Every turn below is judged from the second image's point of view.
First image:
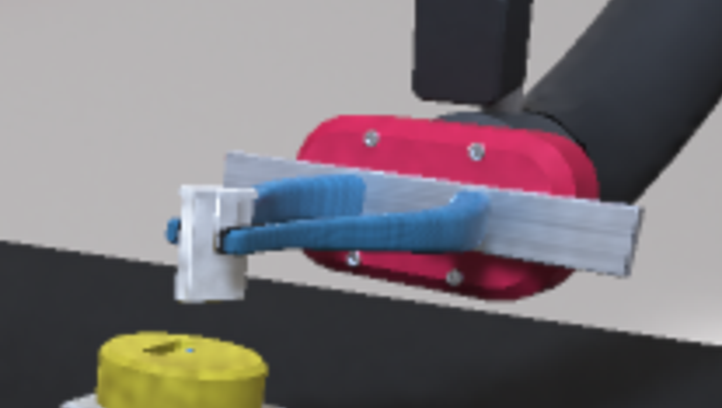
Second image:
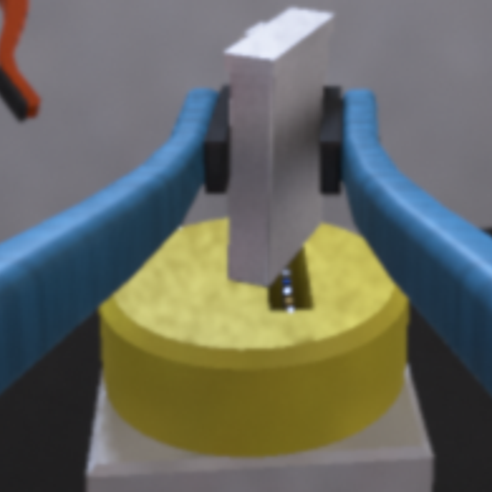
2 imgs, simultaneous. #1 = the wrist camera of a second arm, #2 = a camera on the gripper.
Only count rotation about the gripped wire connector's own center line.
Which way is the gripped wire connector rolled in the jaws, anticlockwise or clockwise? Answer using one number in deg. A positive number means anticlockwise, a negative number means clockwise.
-18
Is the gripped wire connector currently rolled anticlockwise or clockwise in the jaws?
Clockwise
